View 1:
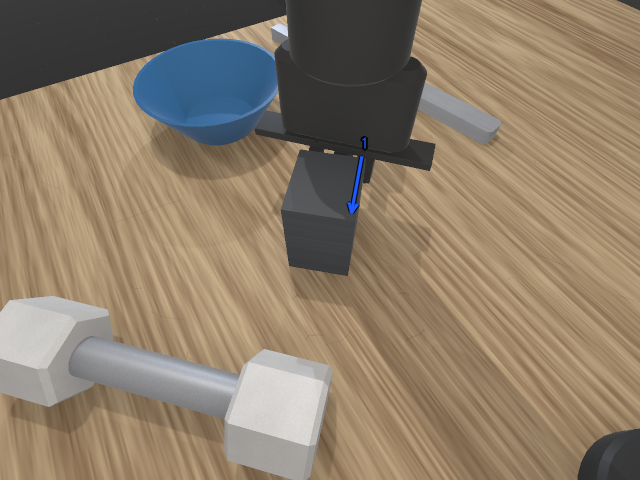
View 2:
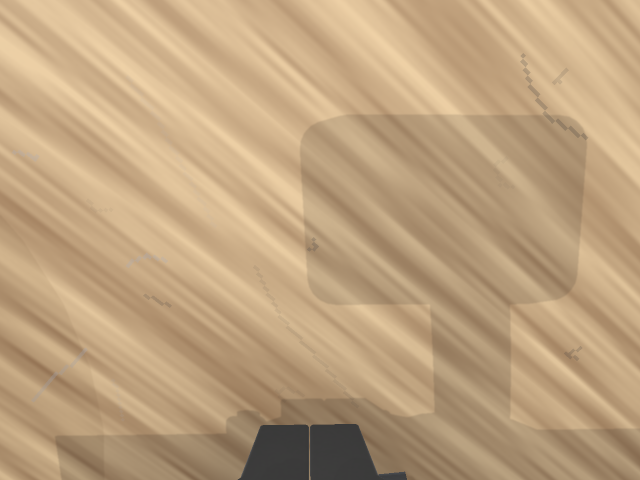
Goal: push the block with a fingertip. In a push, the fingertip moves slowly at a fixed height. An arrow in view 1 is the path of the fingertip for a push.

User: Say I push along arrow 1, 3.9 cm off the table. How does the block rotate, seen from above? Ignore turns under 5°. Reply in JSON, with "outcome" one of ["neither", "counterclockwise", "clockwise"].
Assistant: {"outcome": "clockwise"}

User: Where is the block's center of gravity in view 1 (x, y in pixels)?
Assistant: (325, 215)
